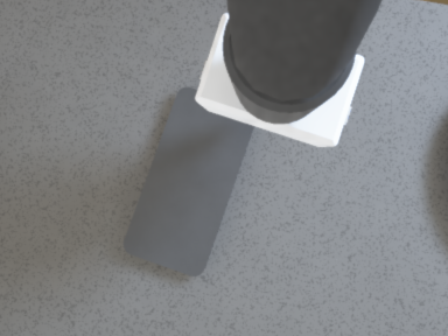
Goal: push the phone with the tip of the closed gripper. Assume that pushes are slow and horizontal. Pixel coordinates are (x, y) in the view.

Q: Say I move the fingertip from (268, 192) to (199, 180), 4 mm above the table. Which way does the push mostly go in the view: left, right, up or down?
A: left

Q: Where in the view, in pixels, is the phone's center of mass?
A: (191, 180)

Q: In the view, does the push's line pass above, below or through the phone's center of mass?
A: Through it

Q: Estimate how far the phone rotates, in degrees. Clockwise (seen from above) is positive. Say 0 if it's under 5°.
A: 0
